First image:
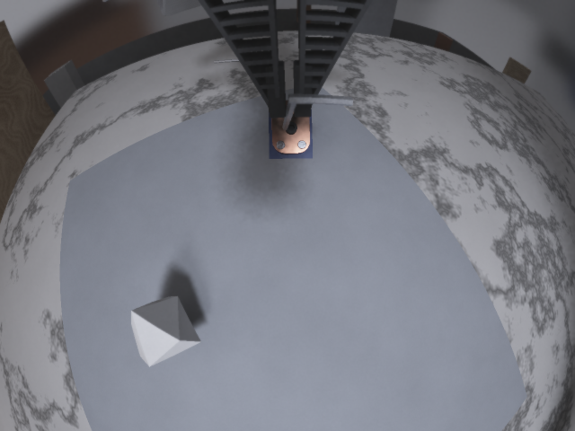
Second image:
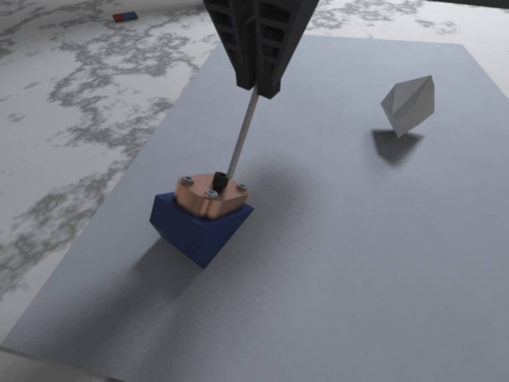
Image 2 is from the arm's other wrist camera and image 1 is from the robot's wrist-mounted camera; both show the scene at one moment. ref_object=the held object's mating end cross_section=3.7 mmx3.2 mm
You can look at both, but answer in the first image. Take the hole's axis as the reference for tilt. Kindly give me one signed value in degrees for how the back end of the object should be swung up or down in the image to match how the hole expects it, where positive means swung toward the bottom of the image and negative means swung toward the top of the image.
-2°
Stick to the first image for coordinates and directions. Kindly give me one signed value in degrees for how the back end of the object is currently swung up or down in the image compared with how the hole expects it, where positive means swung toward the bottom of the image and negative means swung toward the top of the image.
+2°
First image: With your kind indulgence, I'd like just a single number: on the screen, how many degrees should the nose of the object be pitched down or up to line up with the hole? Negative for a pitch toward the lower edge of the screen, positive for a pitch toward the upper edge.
-2°
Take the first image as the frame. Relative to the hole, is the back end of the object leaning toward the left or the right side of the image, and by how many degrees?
Toward the right side, 3 degrees
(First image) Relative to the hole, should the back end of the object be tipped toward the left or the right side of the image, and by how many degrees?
Toward the left side, 3 degrees
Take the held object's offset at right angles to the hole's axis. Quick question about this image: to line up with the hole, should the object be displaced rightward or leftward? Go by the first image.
It should be displaced rightward.
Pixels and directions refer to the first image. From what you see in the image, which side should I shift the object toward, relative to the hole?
The right
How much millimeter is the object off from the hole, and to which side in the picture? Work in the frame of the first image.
3.9 mm to the left
